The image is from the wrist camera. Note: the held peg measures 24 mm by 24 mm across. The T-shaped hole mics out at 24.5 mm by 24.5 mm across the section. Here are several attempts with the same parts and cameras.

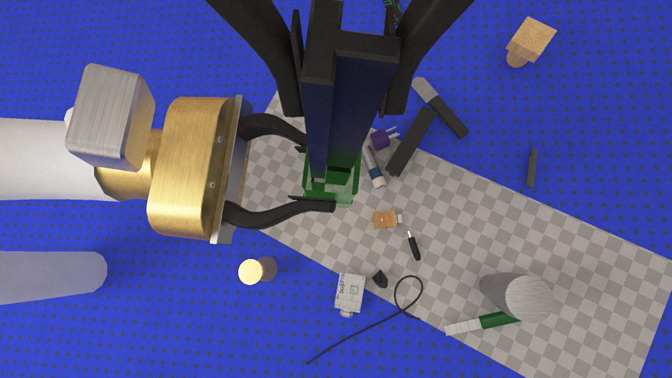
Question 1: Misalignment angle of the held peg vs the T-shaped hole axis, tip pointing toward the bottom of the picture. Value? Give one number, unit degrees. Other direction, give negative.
0

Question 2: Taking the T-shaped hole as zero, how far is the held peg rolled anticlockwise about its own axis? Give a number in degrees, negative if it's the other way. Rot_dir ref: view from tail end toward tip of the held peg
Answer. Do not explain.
0

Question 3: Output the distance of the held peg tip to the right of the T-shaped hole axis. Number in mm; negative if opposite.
0

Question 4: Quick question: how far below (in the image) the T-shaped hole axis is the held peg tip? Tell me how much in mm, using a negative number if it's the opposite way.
0
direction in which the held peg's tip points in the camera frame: [-0.05, 0.17, 0.98]

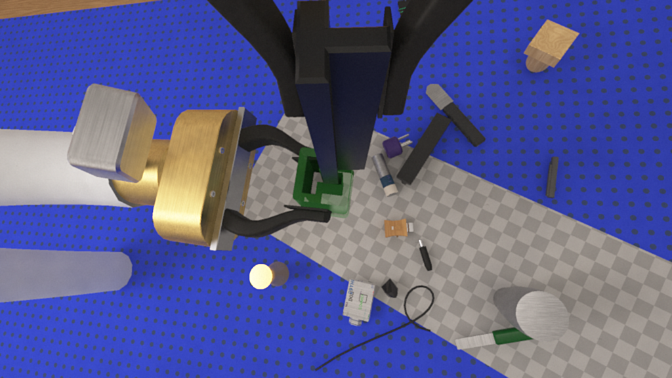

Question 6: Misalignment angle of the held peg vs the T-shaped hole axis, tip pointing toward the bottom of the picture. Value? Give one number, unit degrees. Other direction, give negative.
1

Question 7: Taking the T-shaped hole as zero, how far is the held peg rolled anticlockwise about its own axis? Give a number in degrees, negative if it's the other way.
8

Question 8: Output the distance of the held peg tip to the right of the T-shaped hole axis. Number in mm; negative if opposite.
14

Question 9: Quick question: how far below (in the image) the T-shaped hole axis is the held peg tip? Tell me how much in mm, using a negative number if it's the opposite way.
-4
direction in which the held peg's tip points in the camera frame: [0.03, 0.21, 0.98]

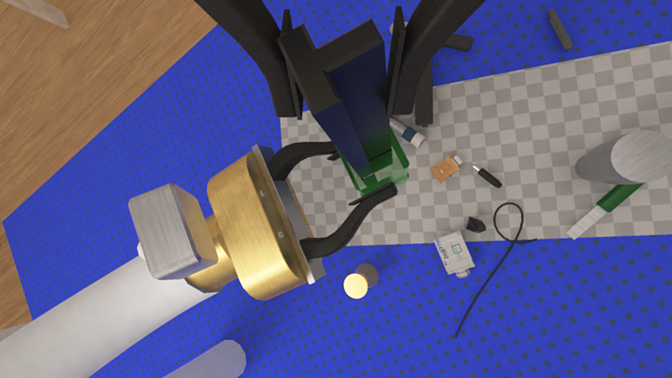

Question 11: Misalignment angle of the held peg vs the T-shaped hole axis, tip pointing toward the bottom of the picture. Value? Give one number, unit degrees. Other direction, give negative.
0

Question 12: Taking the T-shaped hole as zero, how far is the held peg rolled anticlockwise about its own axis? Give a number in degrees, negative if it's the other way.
0

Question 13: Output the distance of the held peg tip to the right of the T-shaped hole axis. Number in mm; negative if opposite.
0

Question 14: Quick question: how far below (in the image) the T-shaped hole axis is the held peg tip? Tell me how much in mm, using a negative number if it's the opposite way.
0
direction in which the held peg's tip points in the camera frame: [0.19, 0.11, 0.98]

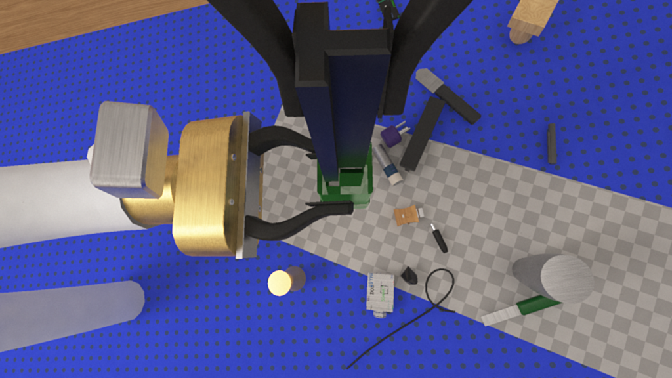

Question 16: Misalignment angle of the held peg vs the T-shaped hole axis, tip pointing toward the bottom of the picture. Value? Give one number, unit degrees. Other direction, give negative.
0

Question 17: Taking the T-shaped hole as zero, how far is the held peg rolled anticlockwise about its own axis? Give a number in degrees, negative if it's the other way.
0

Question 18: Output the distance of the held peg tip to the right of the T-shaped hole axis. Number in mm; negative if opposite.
0

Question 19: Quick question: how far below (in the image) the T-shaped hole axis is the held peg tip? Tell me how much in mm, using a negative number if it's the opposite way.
0
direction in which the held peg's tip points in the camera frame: [0.03, 0.19, 0.98]

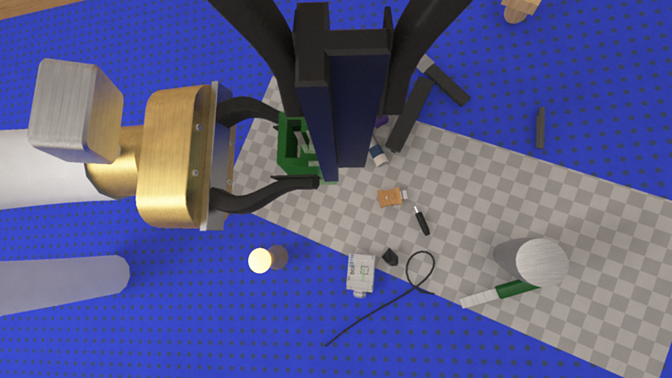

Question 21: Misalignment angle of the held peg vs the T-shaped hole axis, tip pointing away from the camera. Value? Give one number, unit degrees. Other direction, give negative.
-3

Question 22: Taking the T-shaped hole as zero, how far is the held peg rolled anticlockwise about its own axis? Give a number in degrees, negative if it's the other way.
2

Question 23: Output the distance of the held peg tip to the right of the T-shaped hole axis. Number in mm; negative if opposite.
19

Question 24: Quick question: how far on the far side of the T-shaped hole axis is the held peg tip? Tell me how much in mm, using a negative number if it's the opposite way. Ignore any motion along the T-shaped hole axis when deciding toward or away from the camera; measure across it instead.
-21
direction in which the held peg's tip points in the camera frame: [0.03, 0.19, 0.98]

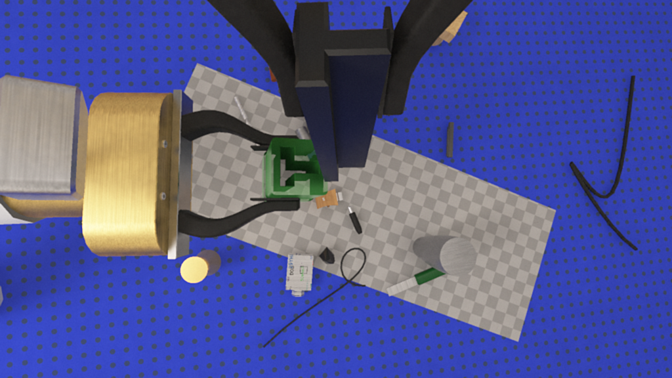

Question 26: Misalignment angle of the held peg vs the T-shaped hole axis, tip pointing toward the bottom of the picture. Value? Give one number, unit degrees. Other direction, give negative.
6

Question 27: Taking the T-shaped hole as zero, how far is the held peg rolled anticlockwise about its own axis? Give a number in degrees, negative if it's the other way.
-1

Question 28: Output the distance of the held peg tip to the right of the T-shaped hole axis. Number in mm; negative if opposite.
24

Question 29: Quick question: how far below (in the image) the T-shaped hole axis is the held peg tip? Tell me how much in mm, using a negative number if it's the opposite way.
-1
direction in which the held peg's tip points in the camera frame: [0.03, 0.19, 0.98]

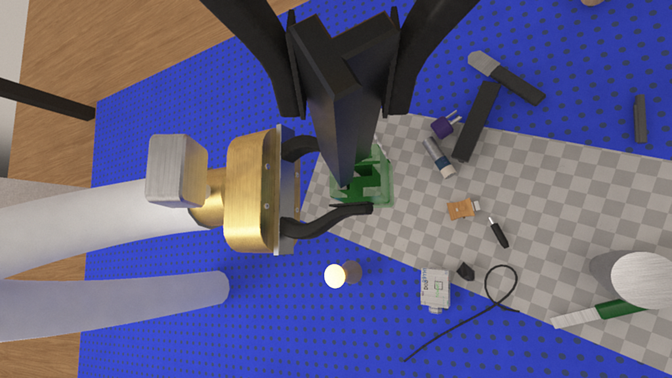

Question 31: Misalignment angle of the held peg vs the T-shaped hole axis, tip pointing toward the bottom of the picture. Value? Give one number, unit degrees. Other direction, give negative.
1

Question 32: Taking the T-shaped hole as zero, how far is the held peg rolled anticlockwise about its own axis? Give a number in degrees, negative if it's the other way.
29

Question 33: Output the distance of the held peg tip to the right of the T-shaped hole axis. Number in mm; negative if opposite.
2

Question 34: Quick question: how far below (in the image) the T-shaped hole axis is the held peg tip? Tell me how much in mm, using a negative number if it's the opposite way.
0
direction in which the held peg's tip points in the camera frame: [0.03, 0.19, 0.98]

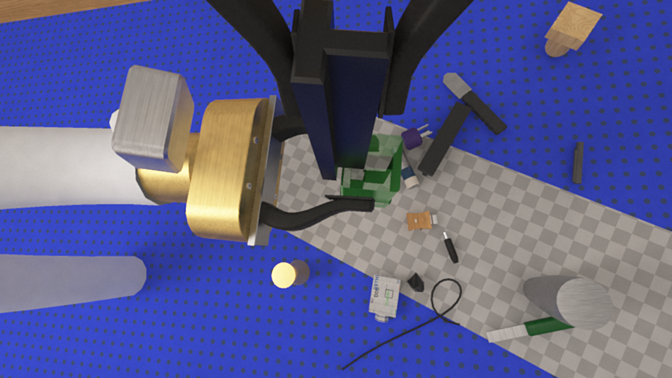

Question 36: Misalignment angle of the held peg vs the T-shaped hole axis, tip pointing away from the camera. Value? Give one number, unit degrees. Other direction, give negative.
0

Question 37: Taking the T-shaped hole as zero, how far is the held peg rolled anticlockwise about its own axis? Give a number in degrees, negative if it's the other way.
0

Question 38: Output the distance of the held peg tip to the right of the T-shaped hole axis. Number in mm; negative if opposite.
-16

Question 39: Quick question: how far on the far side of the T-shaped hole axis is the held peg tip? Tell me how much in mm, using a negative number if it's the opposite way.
-3
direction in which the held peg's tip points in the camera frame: [0.03, 0.19, 0.98]
